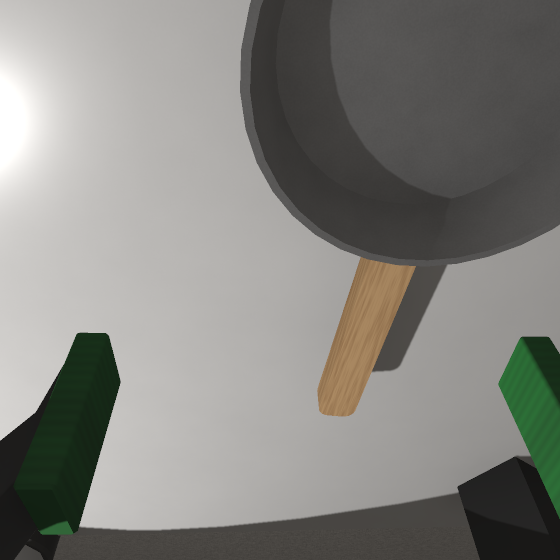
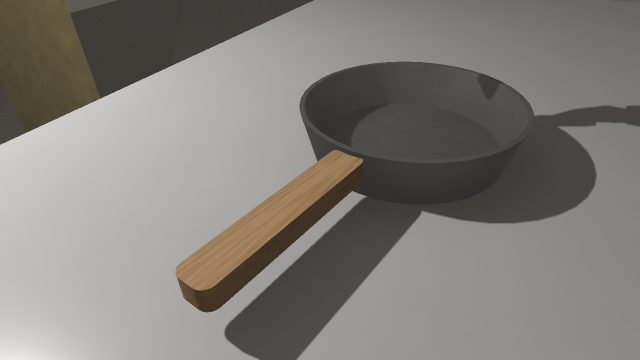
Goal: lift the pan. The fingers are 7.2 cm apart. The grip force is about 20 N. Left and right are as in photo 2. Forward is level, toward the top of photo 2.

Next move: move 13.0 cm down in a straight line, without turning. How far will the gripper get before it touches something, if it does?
All the way
